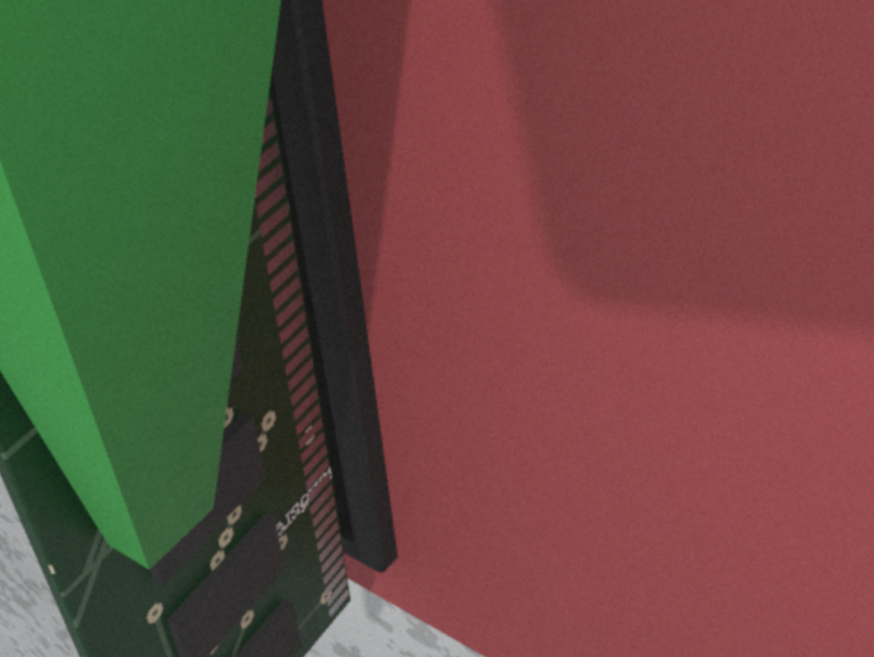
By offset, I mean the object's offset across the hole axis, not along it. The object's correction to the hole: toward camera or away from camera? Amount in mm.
Toward camera, 3.5 mm.
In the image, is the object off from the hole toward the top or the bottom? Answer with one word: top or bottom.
bottom
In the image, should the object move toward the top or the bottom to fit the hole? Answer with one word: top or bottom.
top
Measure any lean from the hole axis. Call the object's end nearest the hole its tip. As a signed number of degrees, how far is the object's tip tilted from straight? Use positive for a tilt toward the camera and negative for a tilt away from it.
-3°
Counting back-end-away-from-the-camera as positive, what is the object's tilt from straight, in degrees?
-3 degrees
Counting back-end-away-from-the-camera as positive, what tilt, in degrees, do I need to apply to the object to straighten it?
3 degrees
